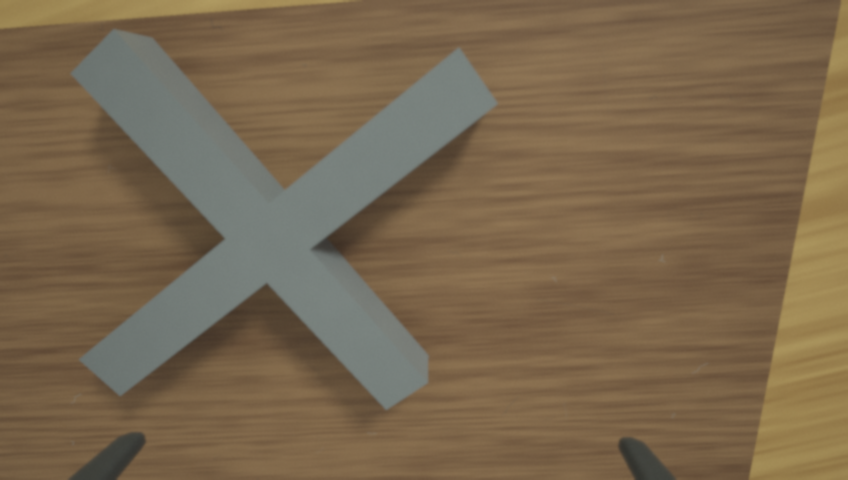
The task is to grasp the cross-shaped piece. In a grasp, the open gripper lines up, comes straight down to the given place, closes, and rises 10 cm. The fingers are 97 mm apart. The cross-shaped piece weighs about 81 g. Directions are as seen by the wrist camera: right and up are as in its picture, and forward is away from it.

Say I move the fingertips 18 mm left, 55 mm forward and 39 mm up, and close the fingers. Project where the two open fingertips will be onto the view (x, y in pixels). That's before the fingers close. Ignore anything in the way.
(196, 244) and (490, 246)

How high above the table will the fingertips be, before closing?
9 mm

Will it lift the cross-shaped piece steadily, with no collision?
Yes.

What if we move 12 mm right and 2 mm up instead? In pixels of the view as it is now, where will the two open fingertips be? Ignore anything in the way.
(201, 430) and (675, 435)
